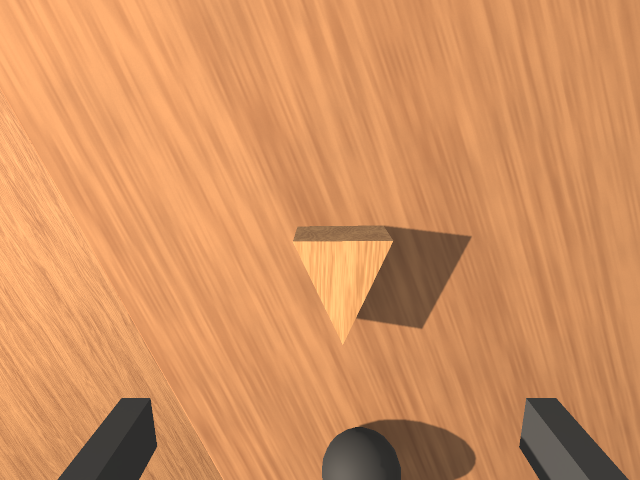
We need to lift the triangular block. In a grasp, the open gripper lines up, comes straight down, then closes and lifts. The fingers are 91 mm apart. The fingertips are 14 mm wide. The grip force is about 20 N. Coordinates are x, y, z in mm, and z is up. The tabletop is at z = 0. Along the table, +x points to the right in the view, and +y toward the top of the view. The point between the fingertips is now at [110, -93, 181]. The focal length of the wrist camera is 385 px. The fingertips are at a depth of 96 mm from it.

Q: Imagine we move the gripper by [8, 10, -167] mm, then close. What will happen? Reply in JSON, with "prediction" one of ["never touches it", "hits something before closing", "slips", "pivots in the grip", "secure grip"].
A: {"prediction": "secure grip"}

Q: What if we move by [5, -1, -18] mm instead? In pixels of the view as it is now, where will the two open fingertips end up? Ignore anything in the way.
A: [198, 379] and [507, 379]

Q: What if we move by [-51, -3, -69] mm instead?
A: [107, 310] and [320, 309]
